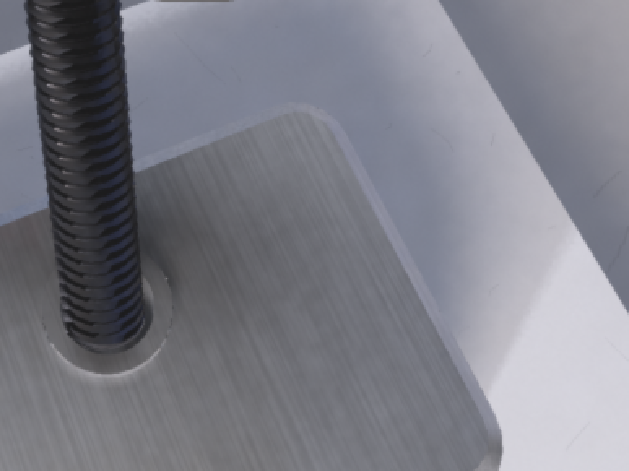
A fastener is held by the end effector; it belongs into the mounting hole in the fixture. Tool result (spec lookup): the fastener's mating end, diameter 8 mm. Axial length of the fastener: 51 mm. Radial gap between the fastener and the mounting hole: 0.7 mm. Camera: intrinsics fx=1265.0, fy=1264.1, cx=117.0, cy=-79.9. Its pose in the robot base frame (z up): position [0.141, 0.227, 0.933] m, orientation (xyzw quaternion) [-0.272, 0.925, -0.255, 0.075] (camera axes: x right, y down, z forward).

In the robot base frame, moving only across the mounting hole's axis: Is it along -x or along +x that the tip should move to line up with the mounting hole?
+x

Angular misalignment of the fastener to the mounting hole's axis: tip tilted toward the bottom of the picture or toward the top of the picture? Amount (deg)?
Down, 30.6°

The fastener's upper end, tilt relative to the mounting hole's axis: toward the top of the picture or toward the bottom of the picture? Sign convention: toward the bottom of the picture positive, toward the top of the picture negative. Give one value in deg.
-30.6

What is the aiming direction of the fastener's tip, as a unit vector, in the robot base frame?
[-0.33, 0.39, -0.86]

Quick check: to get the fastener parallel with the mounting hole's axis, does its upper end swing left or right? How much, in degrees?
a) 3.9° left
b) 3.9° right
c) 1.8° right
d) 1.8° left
b

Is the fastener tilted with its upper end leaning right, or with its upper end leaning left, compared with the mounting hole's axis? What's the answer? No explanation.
Left

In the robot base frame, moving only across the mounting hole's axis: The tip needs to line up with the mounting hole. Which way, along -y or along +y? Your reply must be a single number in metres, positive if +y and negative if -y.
-0.002

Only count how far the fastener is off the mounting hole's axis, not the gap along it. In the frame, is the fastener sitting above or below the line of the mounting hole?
Below

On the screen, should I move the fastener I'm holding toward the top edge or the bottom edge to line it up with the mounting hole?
top

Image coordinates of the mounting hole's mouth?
x=107, y=306

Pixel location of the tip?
x=104, y=320

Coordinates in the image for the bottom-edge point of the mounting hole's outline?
x=107, y=354

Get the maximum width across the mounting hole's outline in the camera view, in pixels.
95 px

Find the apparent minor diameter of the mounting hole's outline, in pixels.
93 px

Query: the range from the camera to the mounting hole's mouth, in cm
13.2 cm

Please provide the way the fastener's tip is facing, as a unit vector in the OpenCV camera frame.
[0.07, 0.88, 0.48]

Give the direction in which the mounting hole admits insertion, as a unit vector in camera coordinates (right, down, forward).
[0.00, 0.51, 0.86]

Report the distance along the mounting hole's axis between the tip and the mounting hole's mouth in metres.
Unclear when looking along the axis: roughly 0.000 to 0.009 m. A side view would help.

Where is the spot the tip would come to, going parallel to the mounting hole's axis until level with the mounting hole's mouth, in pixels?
x=104, y=333

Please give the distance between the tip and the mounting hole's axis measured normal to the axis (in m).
0.003 m
